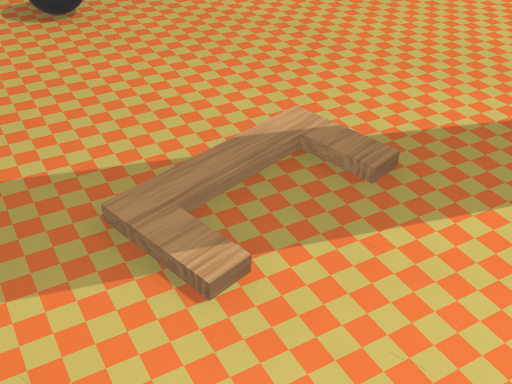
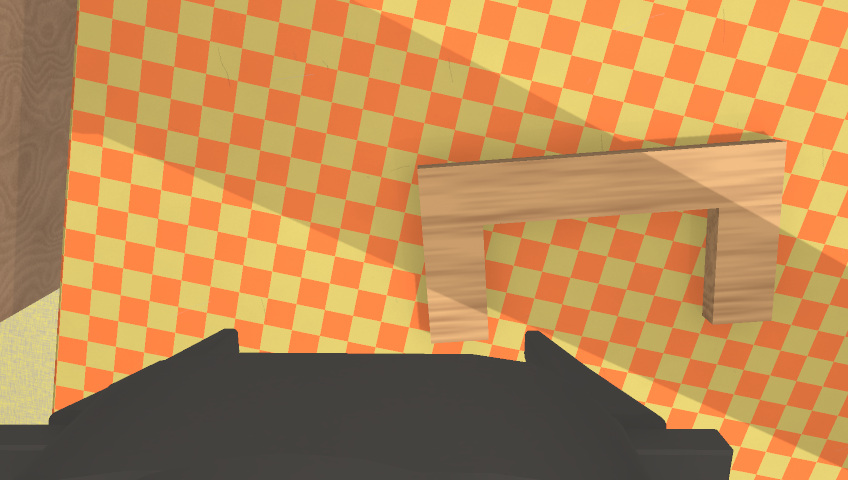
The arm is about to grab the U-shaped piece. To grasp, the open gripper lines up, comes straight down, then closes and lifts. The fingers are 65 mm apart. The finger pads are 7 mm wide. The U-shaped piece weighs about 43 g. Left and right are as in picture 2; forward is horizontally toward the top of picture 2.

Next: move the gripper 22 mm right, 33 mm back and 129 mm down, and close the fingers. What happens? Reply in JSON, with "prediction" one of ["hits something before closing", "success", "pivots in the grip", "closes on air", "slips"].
{"prediction": "success"}

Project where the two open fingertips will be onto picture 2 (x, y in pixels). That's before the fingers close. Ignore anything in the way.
(381, 285) and (525, 286)

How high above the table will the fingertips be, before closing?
5 mm

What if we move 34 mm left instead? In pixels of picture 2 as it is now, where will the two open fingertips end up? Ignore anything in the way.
(90, 341) and (376, 343)

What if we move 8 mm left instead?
(203, 341) and (489, 343)

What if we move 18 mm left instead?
(159, 341) and (444, 343)

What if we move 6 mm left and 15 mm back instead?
(218, 400) and (496, 402)
